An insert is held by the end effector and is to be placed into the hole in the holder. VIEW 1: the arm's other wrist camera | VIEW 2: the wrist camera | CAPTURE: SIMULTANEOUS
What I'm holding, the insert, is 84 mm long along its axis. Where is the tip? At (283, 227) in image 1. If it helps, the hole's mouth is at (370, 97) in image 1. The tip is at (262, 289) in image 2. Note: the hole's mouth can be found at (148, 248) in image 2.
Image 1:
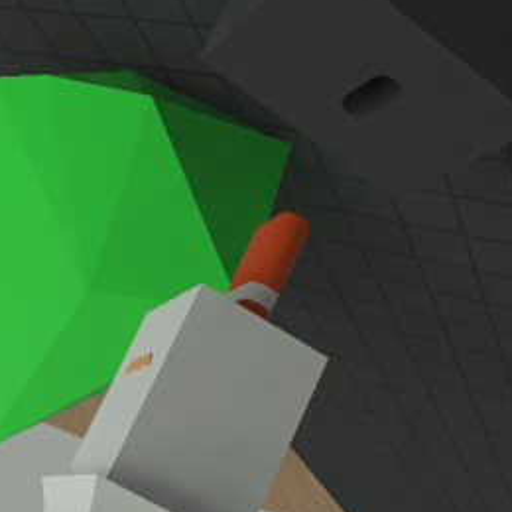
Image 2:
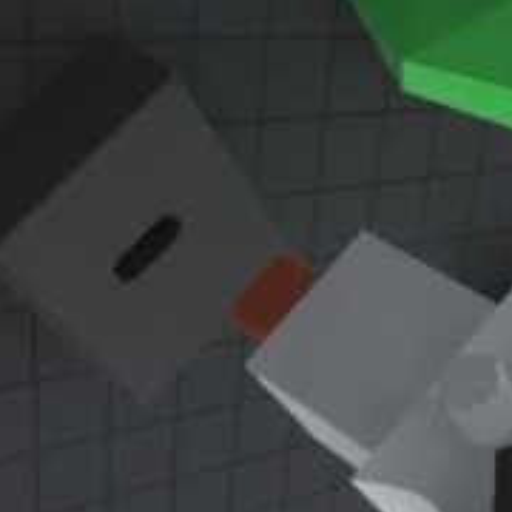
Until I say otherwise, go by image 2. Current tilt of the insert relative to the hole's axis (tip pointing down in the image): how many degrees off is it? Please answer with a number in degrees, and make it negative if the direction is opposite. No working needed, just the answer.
1
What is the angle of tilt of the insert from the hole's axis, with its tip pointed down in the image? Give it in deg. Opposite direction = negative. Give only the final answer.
1
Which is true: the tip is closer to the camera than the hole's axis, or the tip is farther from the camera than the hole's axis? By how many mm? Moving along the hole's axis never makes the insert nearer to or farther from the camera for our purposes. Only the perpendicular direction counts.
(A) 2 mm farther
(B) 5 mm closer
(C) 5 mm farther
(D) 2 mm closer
A
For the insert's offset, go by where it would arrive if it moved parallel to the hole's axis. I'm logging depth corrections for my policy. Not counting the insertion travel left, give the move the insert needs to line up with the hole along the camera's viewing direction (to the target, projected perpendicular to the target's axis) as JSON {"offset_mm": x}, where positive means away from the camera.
{"offset_mm": -2}
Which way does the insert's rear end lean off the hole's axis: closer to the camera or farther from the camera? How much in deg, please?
closer, 1°
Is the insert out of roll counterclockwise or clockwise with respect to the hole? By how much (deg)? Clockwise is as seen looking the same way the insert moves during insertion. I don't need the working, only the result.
counterclockwise, 3°
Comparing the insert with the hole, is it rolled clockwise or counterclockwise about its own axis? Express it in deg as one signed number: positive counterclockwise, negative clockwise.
3
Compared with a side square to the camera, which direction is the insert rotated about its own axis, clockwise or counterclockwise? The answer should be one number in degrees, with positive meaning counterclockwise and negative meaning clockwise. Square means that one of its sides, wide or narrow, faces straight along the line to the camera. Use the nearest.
-13
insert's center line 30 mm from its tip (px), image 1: (173, 457)
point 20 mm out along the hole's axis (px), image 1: (302, 238)
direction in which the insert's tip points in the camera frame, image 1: [0.42, -0.88, 0.24]
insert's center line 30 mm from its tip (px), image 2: (430, 397)
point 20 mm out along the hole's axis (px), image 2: (242, 315)
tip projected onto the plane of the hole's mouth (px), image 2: (177, 231)
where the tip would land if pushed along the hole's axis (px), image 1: (344, 103)
